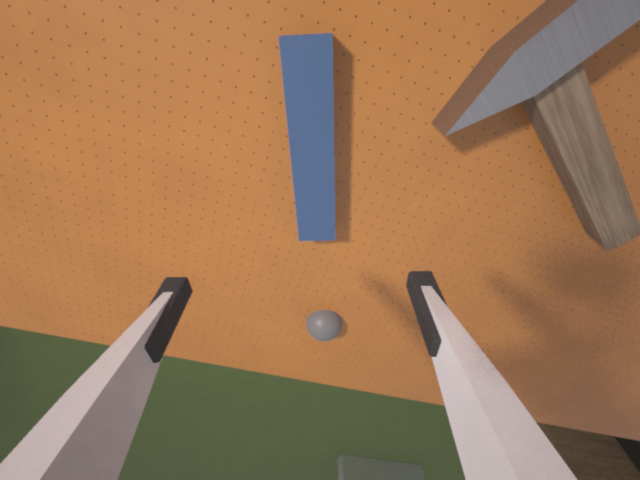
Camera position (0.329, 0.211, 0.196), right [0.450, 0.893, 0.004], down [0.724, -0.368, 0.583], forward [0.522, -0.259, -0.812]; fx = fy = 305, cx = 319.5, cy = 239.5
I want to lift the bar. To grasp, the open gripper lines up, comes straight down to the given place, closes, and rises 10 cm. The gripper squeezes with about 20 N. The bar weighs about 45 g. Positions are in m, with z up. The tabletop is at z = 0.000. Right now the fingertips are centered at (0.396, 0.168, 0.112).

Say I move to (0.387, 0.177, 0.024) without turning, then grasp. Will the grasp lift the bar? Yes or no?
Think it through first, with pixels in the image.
Open fingertips: (242, 163) and (380, 159)
Their height above the table: 0.024 m
Way in: clear.
Between the pads: nothing. They close 0.008 m short of it.
Answer: No

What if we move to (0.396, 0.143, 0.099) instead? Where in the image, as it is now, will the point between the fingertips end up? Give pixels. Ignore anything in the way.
(248, 279)

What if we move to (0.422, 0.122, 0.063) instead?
(256, 277)

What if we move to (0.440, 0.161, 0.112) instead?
(331, 349)

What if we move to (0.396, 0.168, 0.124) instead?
(296, 305)
